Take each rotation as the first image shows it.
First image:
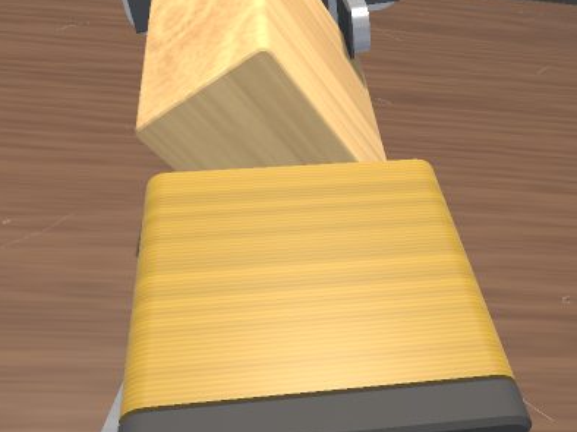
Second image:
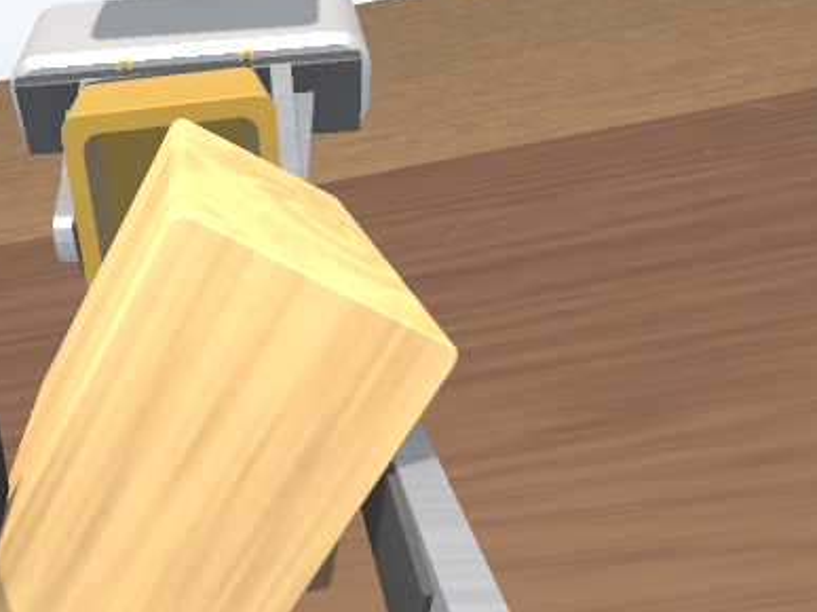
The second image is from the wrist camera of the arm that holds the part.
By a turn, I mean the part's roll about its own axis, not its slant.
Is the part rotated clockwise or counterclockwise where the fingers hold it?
Counterclockwise

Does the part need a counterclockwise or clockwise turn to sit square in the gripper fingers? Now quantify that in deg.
28° clockwise
